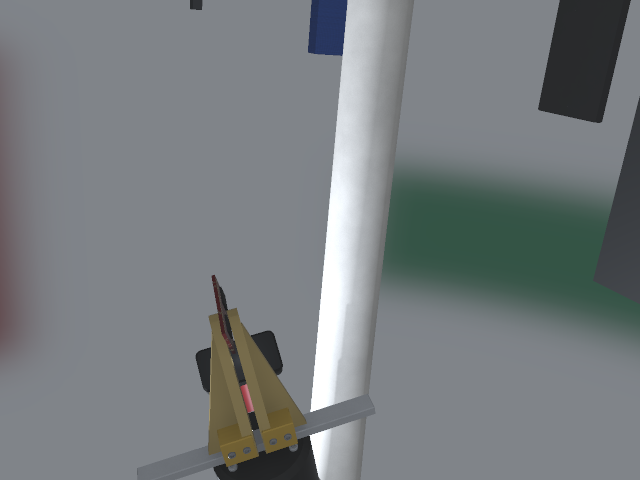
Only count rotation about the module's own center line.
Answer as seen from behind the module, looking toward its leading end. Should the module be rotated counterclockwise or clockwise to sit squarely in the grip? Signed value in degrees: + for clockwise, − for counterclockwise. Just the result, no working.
+4
